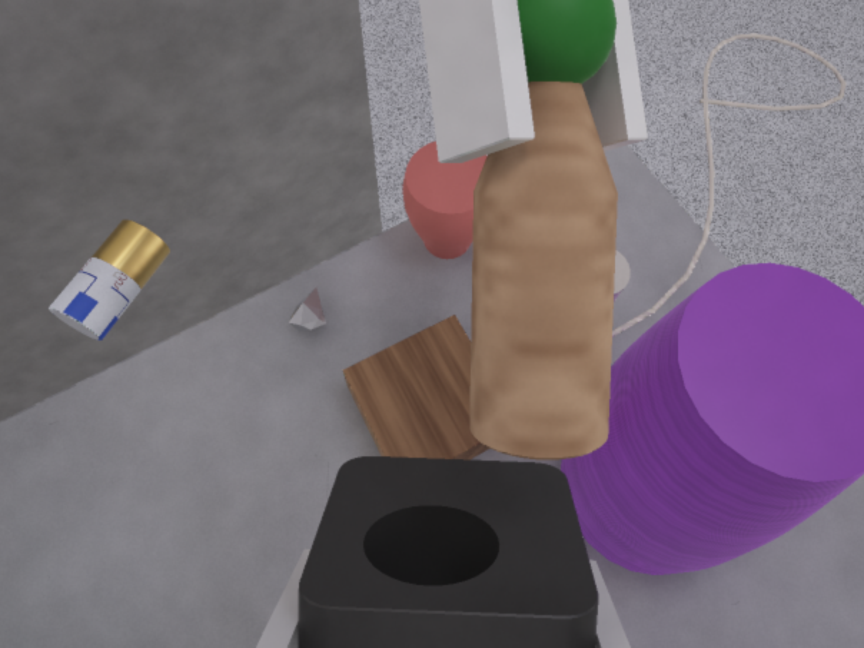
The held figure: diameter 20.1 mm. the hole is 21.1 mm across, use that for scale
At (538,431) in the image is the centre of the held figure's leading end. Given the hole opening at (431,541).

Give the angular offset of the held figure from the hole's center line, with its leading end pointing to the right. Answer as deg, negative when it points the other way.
1
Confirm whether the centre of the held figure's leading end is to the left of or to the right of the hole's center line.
Right
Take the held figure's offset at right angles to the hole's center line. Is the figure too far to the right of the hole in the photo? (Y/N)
Y
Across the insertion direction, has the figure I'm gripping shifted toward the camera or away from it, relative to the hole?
It has shifted toward the camera.
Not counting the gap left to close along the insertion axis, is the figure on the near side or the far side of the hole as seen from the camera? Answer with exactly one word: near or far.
near
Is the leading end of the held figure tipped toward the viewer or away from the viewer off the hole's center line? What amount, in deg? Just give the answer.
2° toward
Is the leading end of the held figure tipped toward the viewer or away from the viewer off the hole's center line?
Toward
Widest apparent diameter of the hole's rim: 136 px
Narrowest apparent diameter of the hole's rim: 80 px
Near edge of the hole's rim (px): (424,585)
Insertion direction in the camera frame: [-0.04, 0.99, 0.15]
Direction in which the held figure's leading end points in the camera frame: [-0.01, 0.99, 0.11]
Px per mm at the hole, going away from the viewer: 3.8
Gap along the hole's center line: 0.021 m
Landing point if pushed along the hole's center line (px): (530,560)
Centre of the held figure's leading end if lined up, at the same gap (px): (435,416)
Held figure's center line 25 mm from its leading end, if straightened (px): (547,263)
